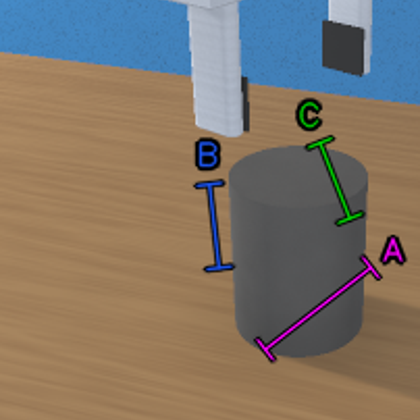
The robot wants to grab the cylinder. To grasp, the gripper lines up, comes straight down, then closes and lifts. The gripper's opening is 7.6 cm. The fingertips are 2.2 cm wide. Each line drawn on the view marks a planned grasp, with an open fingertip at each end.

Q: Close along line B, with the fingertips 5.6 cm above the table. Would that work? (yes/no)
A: no
